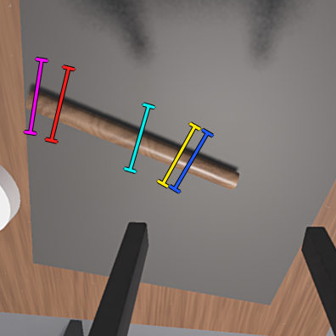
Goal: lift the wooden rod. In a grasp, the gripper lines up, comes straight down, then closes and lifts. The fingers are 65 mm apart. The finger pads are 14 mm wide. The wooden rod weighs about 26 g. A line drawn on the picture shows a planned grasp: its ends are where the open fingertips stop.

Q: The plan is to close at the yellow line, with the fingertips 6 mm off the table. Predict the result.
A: It's held firmly, and lifts cleanly.
